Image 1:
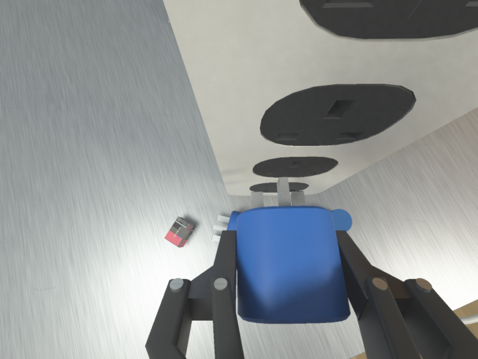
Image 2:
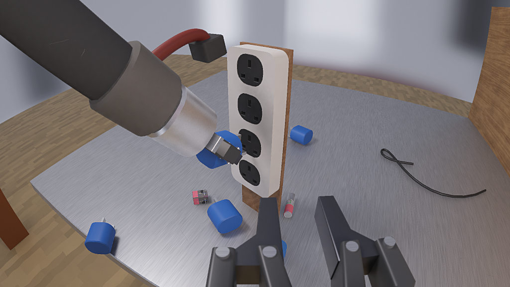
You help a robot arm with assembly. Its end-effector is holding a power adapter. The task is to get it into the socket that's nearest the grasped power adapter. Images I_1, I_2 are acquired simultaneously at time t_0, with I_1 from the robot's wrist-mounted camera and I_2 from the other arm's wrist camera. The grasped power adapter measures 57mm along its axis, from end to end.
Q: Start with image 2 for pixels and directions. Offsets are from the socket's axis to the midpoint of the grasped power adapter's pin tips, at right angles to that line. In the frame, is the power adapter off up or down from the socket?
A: up
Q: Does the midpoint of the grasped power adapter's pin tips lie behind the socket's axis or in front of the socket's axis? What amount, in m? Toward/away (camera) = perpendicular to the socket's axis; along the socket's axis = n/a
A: behind, 0.0049 m
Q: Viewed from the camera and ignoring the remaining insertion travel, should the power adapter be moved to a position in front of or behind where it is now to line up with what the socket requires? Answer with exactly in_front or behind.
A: in_front
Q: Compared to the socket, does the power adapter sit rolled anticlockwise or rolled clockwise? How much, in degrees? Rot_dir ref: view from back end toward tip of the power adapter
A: 0 degrees
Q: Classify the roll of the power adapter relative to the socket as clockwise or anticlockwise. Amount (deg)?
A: 0 degrees
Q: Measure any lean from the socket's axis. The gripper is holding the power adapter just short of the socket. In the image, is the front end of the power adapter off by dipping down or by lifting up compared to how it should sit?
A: down
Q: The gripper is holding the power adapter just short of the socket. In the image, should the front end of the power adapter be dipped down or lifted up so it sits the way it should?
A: up
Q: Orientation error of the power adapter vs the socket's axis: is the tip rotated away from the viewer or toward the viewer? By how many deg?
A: away, 6 degrees
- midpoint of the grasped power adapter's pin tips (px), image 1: [279, 185]
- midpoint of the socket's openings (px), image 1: [293, 168]
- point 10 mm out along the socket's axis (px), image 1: [294, 187]
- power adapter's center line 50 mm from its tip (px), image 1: [290, 296]
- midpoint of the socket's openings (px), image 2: [249, 143]
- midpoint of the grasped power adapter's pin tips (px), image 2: [239, 142]
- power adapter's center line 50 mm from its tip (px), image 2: [209, 151]
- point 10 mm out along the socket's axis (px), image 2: [243, 146]
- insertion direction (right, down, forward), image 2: [0.70, -0.36, 0.61]
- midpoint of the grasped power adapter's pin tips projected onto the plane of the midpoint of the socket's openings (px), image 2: [244, 139]
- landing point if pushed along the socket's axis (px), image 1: [278, 167]
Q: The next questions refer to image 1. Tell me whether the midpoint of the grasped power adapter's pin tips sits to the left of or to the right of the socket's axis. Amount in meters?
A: left, 0.0075 m
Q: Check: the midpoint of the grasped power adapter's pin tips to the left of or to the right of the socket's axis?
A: left
